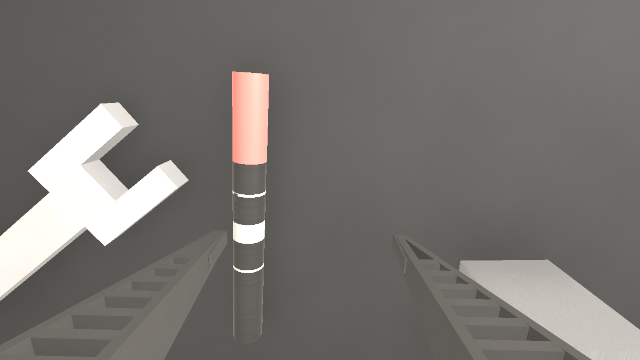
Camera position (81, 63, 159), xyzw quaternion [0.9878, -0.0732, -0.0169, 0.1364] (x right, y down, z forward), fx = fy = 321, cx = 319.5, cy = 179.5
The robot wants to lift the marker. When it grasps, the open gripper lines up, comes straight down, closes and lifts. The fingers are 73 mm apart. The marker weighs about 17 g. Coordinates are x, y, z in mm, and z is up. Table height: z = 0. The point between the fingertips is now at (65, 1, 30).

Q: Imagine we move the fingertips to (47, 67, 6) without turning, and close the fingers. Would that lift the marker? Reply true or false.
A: true

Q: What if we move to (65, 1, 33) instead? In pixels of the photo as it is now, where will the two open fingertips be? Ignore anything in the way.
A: (225, 240) and (394, 244)

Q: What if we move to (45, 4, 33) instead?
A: (178, 240) and (347, 244)
